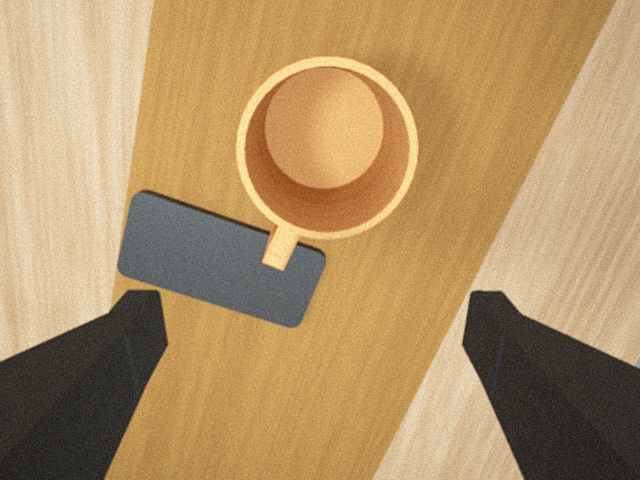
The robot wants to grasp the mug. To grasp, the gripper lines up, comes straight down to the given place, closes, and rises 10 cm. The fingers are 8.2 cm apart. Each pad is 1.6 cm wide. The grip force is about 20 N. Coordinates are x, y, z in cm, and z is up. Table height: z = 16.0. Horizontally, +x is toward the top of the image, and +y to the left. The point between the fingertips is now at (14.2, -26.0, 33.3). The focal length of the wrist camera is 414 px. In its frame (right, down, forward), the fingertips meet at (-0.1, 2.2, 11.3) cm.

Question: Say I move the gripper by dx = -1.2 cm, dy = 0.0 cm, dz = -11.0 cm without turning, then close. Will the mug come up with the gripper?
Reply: Yes.

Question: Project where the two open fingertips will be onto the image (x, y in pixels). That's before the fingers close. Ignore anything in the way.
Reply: (237, 222) and (392, 222)
